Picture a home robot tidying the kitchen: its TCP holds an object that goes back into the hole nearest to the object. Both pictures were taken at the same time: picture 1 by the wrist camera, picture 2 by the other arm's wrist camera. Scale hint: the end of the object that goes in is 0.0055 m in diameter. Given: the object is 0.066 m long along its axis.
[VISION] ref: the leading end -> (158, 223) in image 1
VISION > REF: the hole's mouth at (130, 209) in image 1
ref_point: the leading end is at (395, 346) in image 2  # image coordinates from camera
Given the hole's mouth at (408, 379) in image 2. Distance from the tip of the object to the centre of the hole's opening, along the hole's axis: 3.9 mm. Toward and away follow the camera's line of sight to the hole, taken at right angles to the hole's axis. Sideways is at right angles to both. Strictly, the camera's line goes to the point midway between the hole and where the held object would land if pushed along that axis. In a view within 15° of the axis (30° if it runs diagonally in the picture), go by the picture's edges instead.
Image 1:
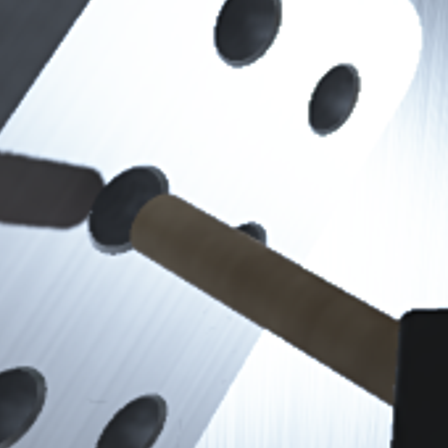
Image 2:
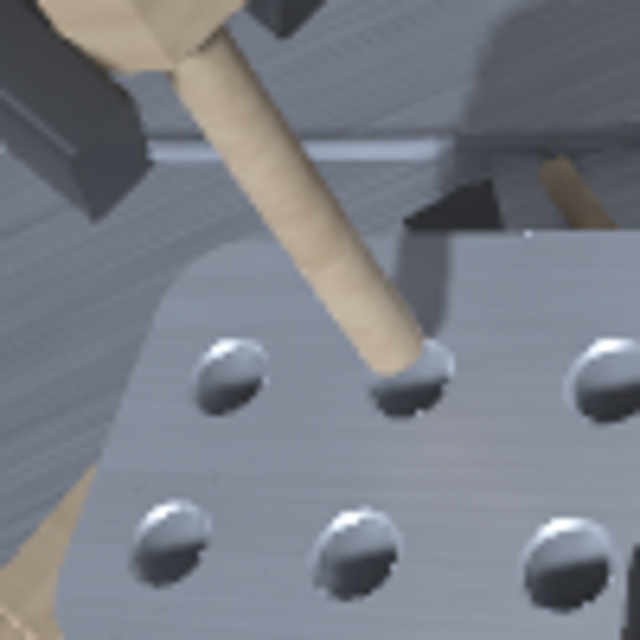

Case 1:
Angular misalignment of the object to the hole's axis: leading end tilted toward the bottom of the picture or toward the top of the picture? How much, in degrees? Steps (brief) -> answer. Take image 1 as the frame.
Leading end at (158, 223)
20 mm back along its center line: (342, 331)
If it were straight, that would be at (341, 333)
The difference has a component of 1.6 px toward the top of the picture
At about 13.97 px/mm, that's 1.6 / 13.97 = 0.1 mm
Its back end leans asin(0.1 / 20) = 0° that way
Final answer: 0°
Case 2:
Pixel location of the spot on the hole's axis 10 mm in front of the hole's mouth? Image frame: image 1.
(213, 259)
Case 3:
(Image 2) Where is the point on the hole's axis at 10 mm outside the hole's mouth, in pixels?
(361, 312)
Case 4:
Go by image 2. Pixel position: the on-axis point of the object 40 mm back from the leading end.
(177, 22)
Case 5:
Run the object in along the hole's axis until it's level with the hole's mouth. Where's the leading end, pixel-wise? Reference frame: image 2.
(412, 372)
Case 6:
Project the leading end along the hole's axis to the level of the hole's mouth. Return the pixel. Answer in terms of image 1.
(126, 205)
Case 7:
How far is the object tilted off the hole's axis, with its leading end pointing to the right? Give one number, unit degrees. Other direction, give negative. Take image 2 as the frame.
0
